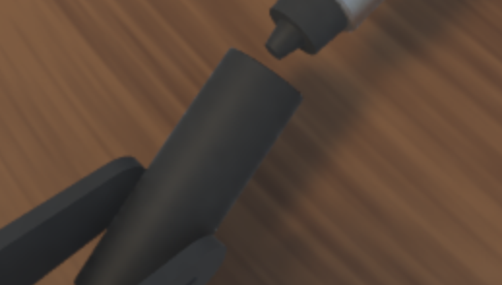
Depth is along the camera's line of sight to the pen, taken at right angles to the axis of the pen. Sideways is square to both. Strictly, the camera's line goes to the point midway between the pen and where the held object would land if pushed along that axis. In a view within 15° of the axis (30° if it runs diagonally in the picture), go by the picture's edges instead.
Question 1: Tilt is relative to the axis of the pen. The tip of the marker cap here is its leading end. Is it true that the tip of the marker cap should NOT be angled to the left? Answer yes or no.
yes
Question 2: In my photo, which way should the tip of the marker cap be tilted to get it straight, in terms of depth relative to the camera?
Away from the camera
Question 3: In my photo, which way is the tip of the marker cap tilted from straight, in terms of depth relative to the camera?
Toward the camera
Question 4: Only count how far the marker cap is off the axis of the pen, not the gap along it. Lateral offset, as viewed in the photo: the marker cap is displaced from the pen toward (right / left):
Right
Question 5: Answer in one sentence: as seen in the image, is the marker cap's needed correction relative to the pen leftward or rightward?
Its needed correction is leftward.
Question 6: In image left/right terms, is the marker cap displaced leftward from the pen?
No
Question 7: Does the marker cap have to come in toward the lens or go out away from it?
in
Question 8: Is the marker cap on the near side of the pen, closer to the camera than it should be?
No
